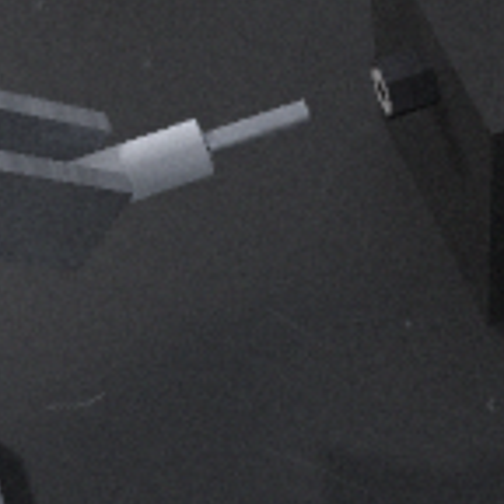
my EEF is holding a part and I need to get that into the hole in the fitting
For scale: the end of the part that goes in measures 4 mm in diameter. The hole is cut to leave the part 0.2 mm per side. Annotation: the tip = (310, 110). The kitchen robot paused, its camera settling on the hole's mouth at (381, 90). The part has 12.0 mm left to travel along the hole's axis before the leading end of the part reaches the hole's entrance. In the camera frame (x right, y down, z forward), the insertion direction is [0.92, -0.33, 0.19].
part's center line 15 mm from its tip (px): (222, 140)
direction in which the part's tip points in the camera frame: [0.92, -0.34, 0.18]
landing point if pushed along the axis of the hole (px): (378, 88)
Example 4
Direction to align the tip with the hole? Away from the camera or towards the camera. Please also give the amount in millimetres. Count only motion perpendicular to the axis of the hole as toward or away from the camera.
Unclear from this view: probably between 5 mm towards and 8 mm away. I'd look again from closer, or from another side.
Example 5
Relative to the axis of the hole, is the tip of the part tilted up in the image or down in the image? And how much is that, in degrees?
0°
